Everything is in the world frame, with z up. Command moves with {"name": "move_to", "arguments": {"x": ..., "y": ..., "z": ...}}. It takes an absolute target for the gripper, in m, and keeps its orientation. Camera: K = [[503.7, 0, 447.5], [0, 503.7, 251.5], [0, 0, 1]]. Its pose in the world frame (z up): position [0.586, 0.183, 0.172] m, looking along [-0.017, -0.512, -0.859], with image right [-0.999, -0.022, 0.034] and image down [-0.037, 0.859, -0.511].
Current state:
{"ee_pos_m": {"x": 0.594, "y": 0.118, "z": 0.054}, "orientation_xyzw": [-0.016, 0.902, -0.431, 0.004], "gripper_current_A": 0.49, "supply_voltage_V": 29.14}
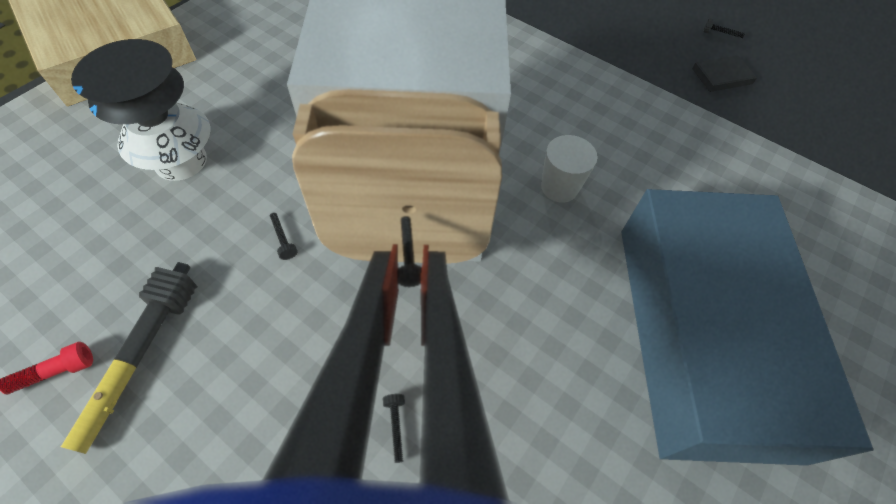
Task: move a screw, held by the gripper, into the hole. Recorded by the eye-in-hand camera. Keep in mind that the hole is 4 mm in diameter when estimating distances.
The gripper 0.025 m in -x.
{"name": "move_to", "arguments": {"x": 0.569, "y": 0.118, "z": 0.054}}
